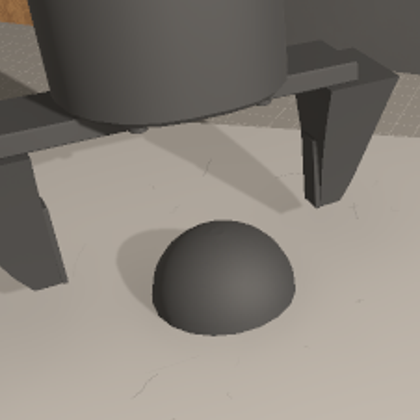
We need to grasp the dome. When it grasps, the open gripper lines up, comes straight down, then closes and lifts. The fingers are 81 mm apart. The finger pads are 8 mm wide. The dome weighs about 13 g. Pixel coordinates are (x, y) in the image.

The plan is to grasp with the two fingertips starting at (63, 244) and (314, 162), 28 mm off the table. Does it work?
No
